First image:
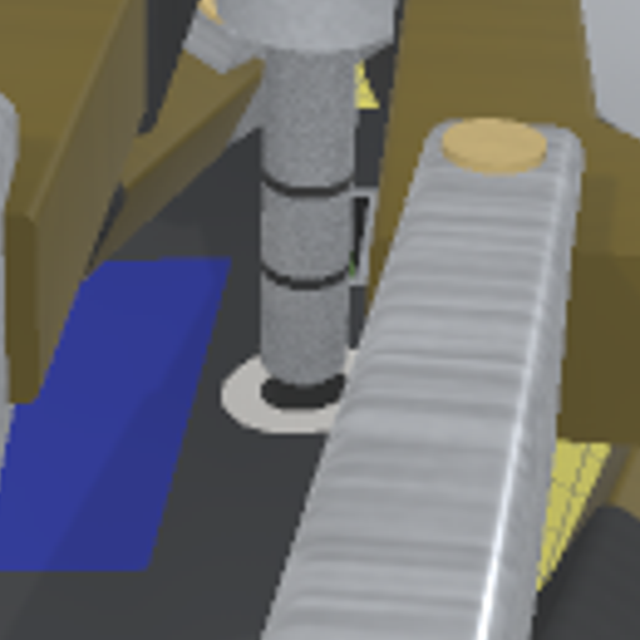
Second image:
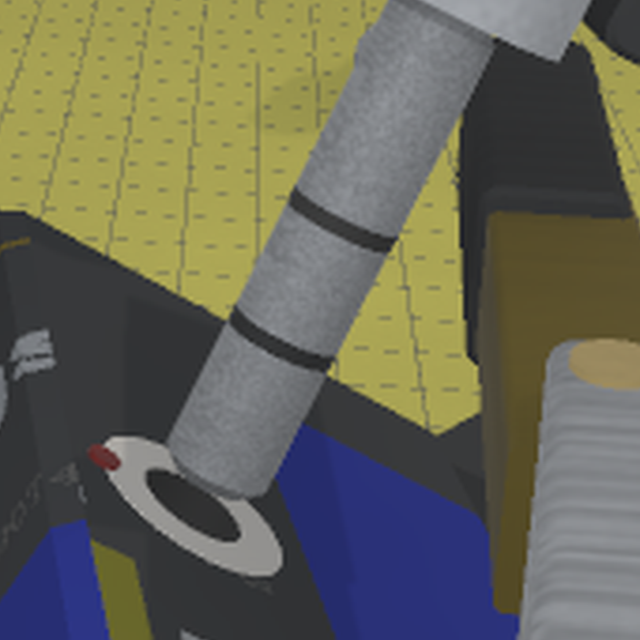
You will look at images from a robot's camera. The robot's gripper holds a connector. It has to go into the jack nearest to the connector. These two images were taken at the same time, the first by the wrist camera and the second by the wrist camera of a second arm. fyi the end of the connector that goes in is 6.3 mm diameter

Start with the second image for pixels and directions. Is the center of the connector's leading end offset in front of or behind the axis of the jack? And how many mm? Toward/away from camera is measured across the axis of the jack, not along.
behind, 0.1 mm

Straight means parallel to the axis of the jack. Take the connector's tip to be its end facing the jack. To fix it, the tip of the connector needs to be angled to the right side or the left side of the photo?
It needs to be angled to the left side.

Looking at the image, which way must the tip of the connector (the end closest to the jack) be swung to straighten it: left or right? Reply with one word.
left
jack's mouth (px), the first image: (305, 388)
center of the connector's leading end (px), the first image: (302, 367)
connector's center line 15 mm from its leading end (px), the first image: (307, 194)
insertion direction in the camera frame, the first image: [0.07, 0.91, 0.41]
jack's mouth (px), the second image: (192, 505)
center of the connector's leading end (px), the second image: (209, 479)
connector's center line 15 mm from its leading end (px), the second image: (326, 249)
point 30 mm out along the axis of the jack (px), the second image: (497, 75)
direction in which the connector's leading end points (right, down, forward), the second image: [-0.44, 0.87, 0.22]
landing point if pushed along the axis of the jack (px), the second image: (192, 504)
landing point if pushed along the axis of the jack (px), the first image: (305, 388)
